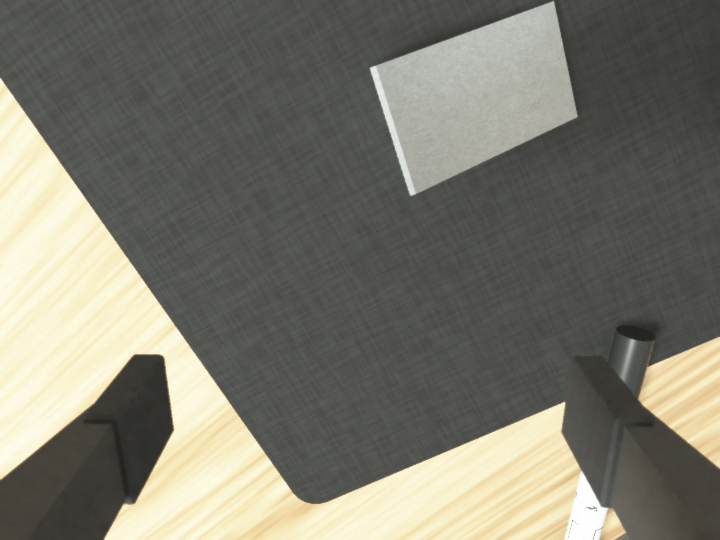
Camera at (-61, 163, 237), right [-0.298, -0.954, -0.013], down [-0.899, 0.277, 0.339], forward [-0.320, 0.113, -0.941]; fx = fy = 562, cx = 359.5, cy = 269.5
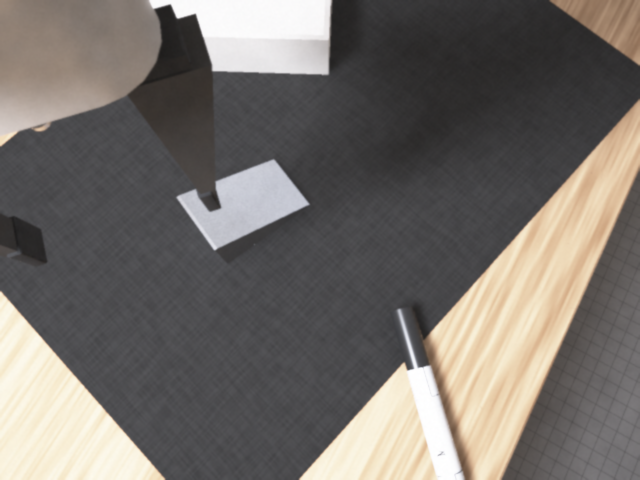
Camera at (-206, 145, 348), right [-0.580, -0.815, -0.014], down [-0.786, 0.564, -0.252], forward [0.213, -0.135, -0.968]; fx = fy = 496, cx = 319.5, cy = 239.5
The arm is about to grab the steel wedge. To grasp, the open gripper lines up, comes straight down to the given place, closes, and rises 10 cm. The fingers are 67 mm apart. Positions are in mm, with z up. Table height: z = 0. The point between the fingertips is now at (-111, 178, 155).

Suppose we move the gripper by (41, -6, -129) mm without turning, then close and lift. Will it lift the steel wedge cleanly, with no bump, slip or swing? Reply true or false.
false

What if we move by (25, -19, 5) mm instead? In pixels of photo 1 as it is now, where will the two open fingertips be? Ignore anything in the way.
(210, 234) and (678, 234)

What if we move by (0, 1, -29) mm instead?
(208, 322) and (514, 322)

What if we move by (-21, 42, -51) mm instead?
(123, 394) and (366, 396)

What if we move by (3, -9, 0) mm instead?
(211, 362) and (614, 364)
